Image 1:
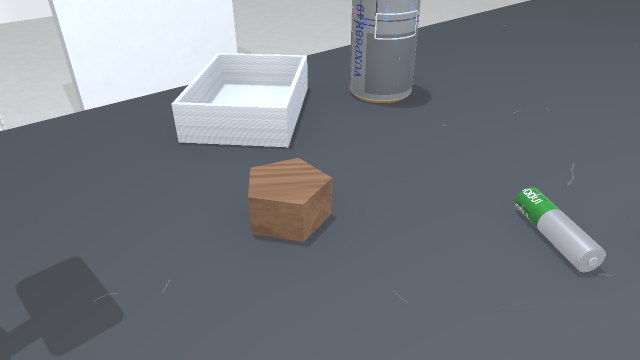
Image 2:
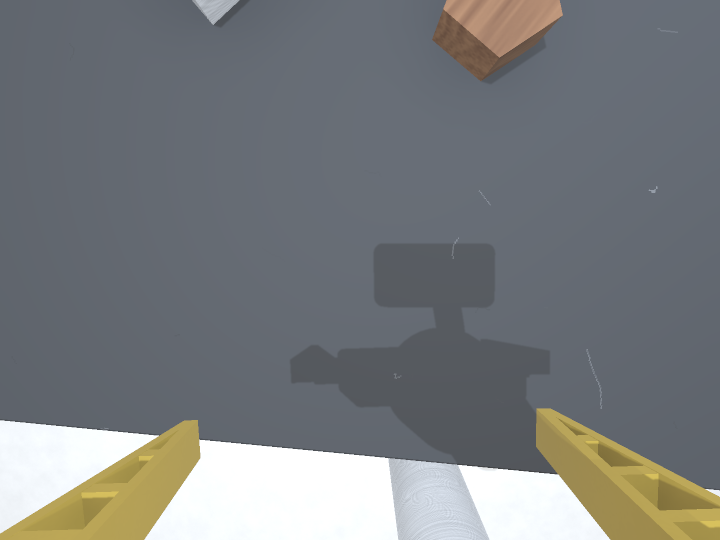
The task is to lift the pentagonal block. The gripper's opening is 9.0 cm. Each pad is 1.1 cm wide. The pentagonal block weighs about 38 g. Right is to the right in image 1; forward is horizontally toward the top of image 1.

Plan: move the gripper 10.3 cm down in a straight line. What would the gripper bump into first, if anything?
Nothing
